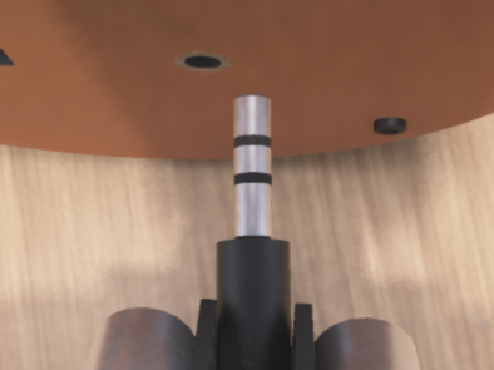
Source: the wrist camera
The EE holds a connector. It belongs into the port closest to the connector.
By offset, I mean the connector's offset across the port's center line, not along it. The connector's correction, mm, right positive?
-5.0 mm
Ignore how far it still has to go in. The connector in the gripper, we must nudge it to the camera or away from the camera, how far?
Away from the camera, 5.1 mm.
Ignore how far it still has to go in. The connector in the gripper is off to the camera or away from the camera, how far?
To the camera, 5.1 mm.
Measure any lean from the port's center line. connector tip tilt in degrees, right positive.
-2
